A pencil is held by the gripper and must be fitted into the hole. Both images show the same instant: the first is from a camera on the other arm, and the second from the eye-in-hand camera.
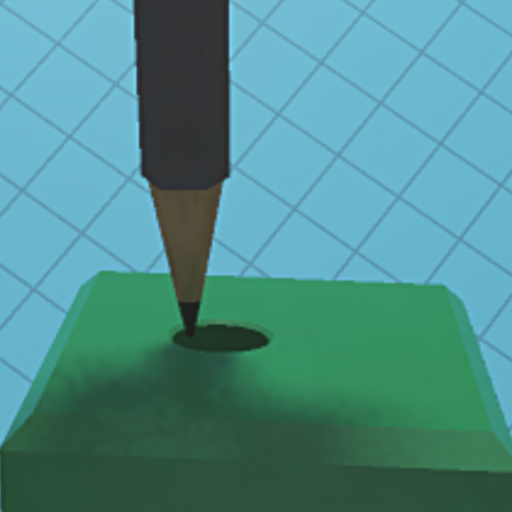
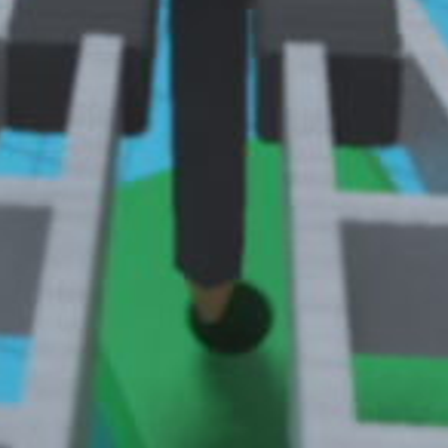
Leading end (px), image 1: (190,335)
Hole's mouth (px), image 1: (220,335)
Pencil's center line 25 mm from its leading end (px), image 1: (181,30)
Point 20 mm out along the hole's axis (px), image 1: (226,90)
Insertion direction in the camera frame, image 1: [-0.04, 0.92, 0.39]
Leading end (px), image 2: (210,329)
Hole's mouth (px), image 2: (230,314)
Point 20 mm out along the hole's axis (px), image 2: (225,174)
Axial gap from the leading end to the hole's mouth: 0.0 cm
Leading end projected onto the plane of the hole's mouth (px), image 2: (210,330)
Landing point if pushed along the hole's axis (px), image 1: (190,337)
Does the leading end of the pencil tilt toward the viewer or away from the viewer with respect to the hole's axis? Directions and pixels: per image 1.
Away
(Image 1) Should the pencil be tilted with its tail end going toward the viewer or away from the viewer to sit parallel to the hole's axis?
Away
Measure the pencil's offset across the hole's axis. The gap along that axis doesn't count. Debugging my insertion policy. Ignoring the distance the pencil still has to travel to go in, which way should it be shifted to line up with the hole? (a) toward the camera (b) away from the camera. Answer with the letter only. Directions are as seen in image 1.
b
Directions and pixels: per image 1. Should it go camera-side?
No.
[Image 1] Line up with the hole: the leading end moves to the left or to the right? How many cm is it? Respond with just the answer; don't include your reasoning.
Right, 0.3 cm
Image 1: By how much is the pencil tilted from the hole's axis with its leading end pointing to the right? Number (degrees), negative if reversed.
+2
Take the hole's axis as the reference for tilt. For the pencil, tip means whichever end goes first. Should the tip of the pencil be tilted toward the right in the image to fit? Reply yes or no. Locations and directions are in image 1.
no
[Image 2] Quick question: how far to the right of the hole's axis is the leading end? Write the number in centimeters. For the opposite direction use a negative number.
-0.2
